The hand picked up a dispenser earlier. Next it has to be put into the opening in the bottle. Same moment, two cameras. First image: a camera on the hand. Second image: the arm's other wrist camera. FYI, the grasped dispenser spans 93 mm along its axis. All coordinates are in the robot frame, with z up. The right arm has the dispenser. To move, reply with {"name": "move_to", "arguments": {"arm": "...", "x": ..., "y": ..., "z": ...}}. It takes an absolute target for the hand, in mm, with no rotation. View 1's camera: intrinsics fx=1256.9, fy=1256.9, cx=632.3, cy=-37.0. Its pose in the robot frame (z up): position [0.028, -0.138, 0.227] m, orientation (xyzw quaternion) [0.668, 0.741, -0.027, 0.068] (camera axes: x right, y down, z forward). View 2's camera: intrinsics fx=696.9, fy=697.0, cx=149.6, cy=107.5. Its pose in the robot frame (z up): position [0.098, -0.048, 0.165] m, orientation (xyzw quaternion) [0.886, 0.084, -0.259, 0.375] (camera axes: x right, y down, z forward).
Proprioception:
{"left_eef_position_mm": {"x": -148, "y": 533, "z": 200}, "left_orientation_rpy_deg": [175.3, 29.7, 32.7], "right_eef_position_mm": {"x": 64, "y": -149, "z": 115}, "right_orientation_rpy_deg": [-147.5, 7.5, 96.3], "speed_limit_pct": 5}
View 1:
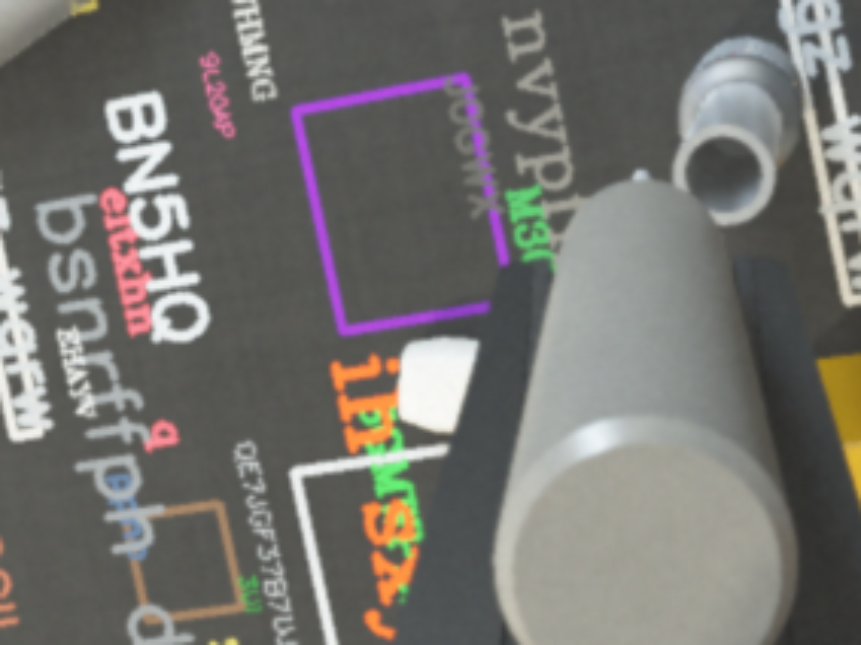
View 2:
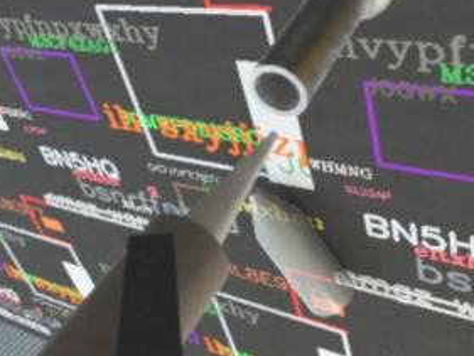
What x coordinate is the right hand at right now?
64

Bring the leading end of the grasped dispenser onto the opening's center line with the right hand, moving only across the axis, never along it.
{"name": "move_to", "arguments": {"arm": "right", "x": 63, "y": -139, "z": 115}}

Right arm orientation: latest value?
[-147.5, 7.5, 96.3]
